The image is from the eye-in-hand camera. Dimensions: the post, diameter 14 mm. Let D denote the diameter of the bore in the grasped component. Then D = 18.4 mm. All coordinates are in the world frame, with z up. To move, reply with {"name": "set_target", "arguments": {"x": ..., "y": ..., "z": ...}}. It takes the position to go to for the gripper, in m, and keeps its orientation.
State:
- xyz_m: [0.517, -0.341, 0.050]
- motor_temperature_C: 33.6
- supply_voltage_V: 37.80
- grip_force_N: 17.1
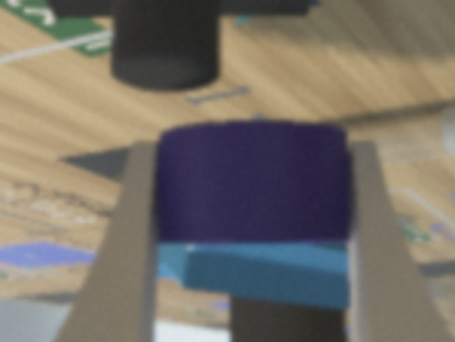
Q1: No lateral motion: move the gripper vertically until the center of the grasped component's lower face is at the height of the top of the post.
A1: {"name": "set_target", "arguments": {"x": 0.517, "y": -0.341, "z": 0.045}}

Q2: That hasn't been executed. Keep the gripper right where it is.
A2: {"name": "set_target", "arguments": {"x": 0.517, "y": -0.341, "z": 0.050}}

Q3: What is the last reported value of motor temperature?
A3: 33.6 C
